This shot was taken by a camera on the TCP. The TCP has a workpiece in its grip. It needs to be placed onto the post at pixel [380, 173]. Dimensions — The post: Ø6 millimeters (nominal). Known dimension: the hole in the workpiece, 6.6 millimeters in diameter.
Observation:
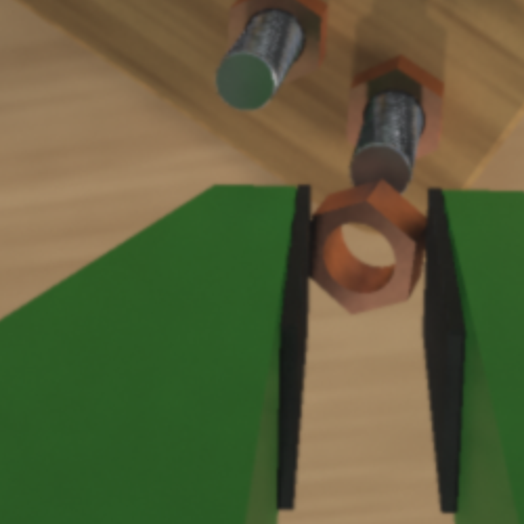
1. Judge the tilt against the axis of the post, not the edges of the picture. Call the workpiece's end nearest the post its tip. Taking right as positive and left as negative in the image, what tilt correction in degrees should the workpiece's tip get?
-10.3°

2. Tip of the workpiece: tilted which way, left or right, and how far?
10.3° to the right
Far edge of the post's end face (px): [373, 201]

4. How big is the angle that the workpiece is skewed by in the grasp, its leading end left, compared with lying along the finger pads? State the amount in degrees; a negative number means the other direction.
-17.5
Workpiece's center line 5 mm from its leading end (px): [359, 257]
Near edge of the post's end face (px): [387, 144]
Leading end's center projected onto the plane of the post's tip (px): [376, 228]
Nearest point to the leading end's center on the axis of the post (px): [378, 177]

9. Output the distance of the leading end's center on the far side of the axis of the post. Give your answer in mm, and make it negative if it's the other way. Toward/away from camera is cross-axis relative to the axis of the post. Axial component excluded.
5
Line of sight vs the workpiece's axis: 30.5°
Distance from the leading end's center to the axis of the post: 5 mm
